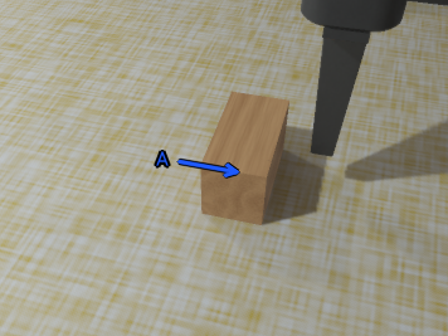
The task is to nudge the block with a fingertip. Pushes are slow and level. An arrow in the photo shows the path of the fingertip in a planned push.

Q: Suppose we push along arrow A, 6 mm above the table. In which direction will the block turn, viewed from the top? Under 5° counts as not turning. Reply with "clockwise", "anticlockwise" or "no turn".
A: no turn
